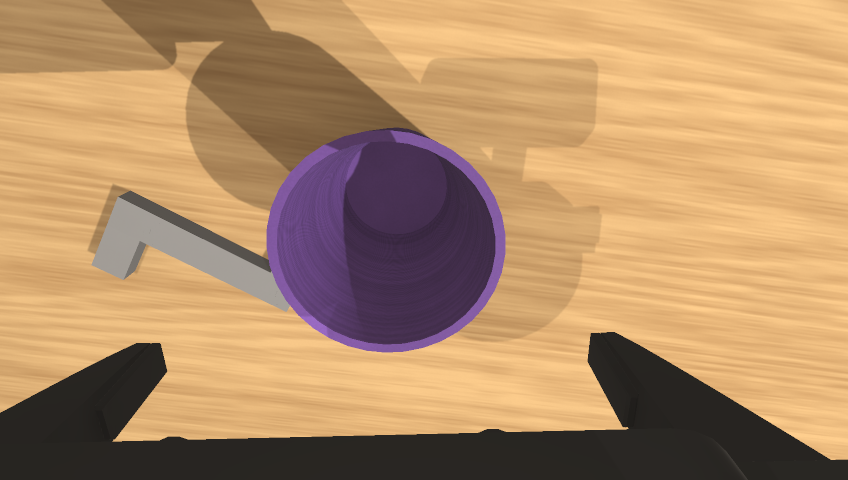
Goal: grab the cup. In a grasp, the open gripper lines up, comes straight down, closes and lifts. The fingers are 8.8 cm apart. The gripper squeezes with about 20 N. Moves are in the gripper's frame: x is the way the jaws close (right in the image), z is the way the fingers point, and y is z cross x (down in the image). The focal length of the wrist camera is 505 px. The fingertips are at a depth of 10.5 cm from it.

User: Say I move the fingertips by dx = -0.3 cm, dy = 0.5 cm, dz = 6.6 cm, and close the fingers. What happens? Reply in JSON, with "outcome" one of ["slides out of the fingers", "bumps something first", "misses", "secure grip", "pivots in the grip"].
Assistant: {"outcome": "misses"}

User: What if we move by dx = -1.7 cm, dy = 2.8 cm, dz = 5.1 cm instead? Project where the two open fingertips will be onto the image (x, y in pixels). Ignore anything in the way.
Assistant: (202, 342) and (475, 335)

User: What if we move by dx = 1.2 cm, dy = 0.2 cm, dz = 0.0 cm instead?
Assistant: (222, 362) and (642, 353)
